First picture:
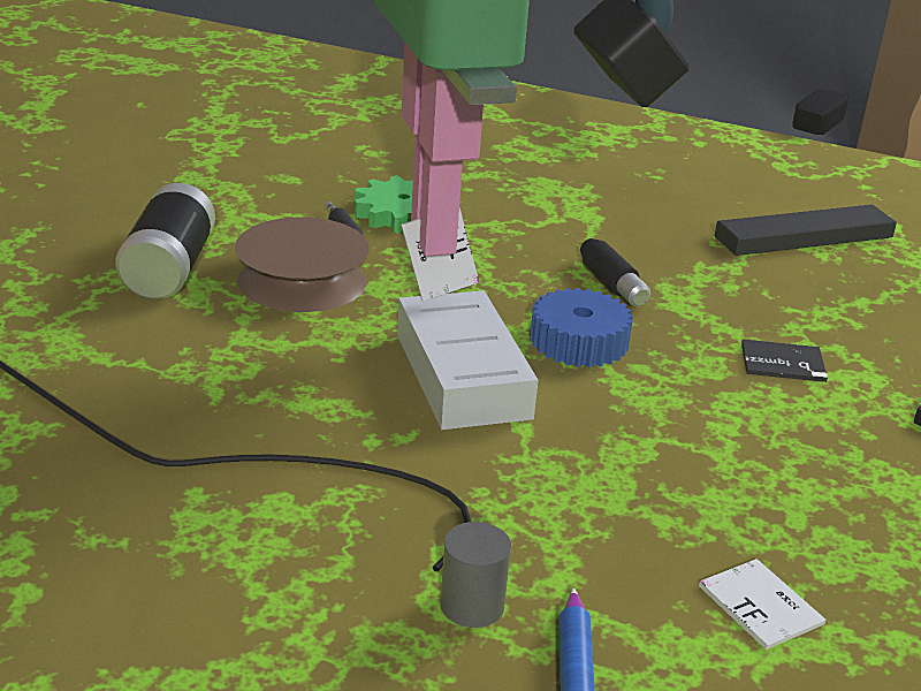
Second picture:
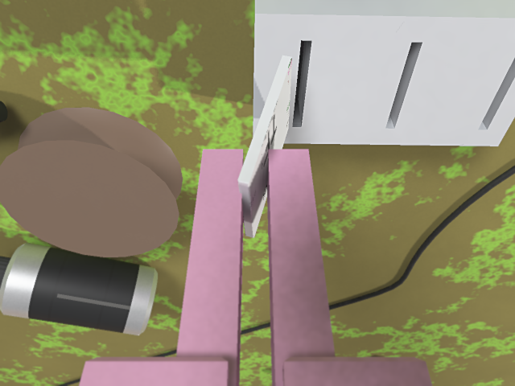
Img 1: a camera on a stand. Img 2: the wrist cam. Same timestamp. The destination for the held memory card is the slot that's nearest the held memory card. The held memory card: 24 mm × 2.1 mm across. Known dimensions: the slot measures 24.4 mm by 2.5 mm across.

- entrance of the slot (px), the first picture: (449, 308)
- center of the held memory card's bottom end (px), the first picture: (450, 291)
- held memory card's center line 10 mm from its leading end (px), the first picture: (444, 267)
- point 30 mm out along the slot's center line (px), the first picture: (454, 240)
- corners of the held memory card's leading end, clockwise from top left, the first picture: (421, 300), (478, 281), (479, 282), (423, 301)
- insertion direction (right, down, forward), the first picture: [-0.06, 0.85, 0.52]
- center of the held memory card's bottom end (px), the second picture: (285, 95)
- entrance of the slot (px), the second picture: (301, 87)
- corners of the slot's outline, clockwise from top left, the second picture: (301, 40), (311, 40), (301, 127), (292, 127)
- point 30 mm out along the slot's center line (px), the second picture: (312, 173)
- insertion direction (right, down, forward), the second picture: [0.00, -0.73, 0.68]
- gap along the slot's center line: 5.3 mm
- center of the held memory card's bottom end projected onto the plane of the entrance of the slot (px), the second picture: (284, 82)
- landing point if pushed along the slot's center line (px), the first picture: (449, 303)
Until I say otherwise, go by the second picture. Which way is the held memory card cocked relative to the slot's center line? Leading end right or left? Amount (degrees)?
18.1 degrees right
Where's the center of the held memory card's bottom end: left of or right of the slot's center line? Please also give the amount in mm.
3.8 mm left
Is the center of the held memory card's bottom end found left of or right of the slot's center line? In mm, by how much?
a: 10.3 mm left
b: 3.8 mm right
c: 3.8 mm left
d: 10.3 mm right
c
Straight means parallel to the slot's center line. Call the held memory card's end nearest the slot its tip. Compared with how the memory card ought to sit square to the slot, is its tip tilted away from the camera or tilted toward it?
Toward it
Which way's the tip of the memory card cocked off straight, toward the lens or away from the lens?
Toward
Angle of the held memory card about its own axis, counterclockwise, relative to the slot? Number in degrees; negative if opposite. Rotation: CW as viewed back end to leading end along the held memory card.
1.0
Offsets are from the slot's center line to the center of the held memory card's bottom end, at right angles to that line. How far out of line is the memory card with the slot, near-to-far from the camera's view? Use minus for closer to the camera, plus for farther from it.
-2.0 mm
